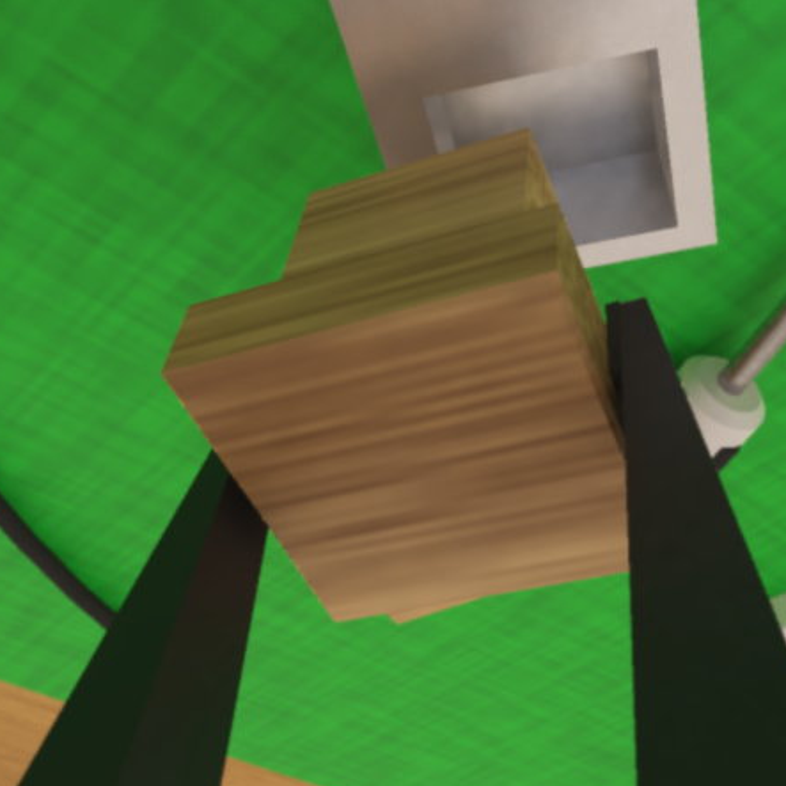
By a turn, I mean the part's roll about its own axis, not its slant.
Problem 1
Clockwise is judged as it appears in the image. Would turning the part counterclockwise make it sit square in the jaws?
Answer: Yes
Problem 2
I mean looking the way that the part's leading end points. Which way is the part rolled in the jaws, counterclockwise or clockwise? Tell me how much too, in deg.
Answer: 2° clockwise
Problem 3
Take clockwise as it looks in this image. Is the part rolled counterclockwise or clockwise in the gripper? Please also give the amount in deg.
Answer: 2° clockwise
